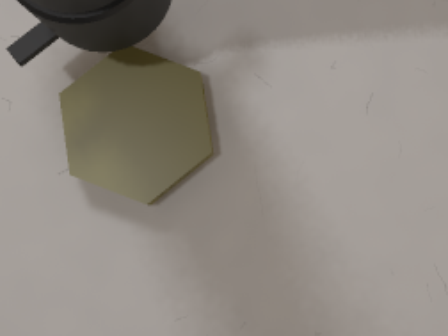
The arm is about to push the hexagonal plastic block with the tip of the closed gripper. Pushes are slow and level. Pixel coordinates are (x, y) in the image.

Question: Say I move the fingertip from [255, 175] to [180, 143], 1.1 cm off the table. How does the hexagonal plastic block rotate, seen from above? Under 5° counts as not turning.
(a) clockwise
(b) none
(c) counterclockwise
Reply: b
